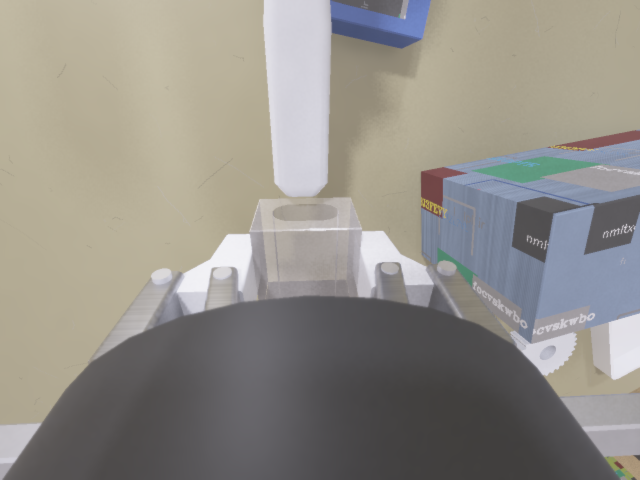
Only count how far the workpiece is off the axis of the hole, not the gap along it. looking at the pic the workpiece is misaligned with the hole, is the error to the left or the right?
to the left

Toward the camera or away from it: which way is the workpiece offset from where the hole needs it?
Away

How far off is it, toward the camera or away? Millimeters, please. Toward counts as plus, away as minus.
-2 mm
